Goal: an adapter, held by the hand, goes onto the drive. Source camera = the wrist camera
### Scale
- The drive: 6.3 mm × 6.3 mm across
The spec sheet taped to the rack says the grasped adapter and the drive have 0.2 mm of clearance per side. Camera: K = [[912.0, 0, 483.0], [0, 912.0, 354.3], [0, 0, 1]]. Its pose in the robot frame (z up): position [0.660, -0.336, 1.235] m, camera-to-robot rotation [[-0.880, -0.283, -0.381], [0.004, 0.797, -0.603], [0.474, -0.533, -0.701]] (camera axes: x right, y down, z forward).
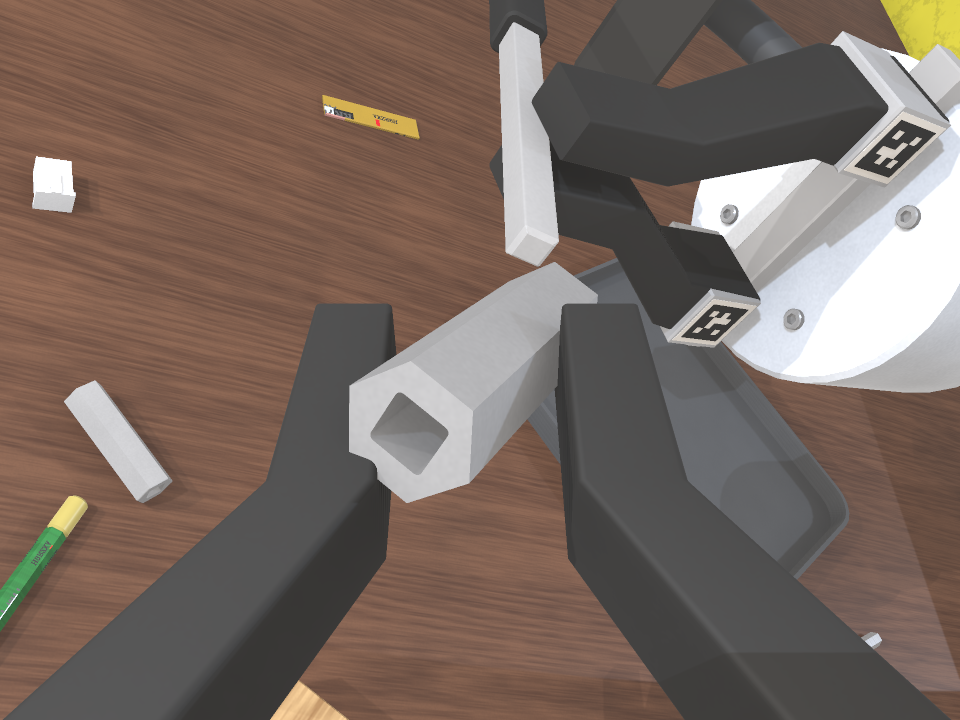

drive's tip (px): (532, 249)
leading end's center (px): (551, 313)
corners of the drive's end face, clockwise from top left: (526, 231), (555, 244), (537, 267), (509, 254)
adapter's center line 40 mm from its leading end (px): (442, 405)
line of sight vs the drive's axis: 40°
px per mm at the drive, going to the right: 6.4
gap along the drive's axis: 12.5 mm
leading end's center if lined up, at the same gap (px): (536, 304)
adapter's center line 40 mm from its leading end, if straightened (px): (570, 547)
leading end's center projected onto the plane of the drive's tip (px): (546, 258)
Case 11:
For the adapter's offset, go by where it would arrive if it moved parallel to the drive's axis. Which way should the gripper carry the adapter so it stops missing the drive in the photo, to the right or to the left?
It should carry it to the left.
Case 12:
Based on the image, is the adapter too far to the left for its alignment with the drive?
No
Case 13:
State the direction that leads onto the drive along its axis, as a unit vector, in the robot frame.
[-0.05, -0.99, -0.10]
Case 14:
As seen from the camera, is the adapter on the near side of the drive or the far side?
far
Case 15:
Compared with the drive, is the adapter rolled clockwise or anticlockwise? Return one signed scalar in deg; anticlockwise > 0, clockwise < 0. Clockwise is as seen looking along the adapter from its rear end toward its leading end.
1
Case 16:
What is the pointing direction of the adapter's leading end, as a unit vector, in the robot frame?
[-0.57, -0.77, -0.29]
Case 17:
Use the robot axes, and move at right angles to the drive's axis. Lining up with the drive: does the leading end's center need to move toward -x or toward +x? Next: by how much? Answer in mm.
+x, 2.9 mm
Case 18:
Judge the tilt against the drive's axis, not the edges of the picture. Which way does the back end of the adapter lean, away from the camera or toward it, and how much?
Toward the camera, 30 degrees.
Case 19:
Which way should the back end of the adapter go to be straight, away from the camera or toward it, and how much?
Away from the camera, 30 degrees.
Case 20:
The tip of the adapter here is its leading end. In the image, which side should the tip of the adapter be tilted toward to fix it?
Left
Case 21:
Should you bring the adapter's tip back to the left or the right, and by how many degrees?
The left, 19°
